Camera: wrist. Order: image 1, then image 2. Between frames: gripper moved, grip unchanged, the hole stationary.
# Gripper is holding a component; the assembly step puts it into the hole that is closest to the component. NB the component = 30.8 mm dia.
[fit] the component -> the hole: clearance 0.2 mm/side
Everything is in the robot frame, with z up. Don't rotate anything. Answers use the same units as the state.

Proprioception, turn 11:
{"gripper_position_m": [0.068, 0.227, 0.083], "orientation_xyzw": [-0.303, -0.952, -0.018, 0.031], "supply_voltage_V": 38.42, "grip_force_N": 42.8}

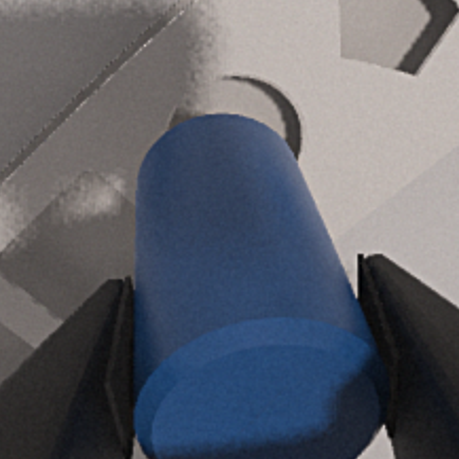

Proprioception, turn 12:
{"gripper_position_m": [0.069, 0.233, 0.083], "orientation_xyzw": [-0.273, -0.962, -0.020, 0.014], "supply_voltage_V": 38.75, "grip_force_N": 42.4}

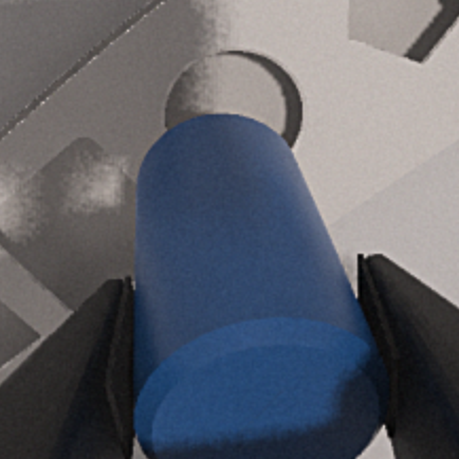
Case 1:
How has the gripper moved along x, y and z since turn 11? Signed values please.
[0.001, 0.006, 0.000]
